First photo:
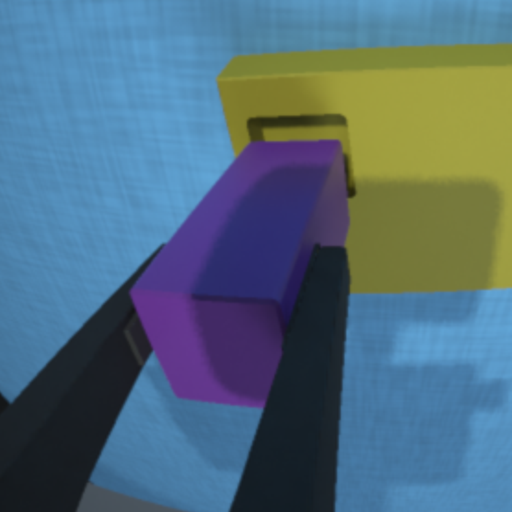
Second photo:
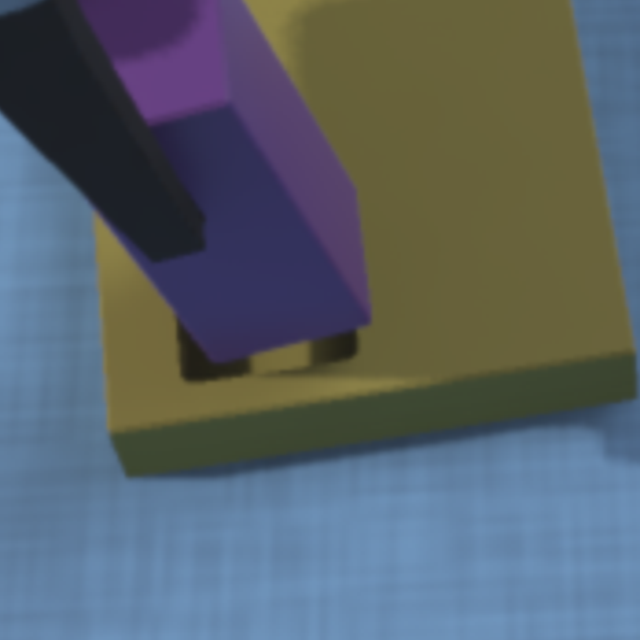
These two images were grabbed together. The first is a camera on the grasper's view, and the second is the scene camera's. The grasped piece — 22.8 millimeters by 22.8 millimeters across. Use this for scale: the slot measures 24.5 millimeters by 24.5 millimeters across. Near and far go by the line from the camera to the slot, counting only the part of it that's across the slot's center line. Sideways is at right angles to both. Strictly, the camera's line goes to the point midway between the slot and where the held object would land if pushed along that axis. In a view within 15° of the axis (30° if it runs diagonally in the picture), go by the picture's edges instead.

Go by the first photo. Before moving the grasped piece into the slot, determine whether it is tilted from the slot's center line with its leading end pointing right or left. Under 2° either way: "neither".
right
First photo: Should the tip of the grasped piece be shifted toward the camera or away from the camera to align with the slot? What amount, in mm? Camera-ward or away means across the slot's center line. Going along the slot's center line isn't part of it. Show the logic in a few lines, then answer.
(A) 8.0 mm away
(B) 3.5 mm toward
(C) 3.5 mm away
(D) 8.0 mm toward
The first photo: leading end at (299, 184), slot at (302, 159)
The second photo: leading end at (285, 274), slot at (263, 294)
Let g be the gap along the axis, d the offset away from the first photo's camera, and s the offset to the right in the first photo
s ≈ 1.2 mm
In the first photo it looks 5.9 mm out along the axis: 0.59 g + 0.81 d - 0.01 s = 5.9
In the second photo it looks 1.9 mm out along the axis: 0.51 g - 0.46 d + 0.73 s = 1.9
Solving: g = 5.2 mm, d = 3.5 mm
Answer: B
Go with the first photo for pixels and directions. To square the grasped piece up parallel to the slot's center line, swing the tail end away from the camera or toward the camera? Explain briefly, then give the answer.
If it were straight, the grasped piece would be seen about 39° from end-on
It's seen about 29° from end-on
Its tail end leans 39 - 29 = 10° toward the camera, so its leading end points away from the camera
Answer: away
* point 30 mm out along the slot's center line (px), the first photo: (275, 244)
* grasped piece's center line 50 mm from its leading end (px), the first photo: (233, 322)
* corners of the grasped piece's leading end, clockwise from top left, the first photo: (250, 143), (339, 140), (348, 223), (264, 223)
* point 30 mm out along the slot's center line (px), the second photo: (230, 179)
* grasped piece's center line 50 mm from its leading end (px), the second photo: (154, 82)
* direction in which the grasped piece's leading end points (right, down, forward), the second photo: [0.17, 0.47, 0.86]
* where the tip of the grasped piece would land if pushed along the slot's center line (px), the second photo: (290, 292)
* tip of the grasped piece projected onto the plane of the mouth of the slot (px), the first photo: (303, 172)
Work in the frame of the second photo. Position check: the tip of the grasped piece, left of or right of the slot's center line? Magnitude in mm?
right, 3.7 mm
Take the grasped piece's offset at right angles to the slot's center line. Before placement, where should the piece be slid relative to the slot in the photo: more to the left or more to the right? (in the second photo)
It should be slid more to the left.
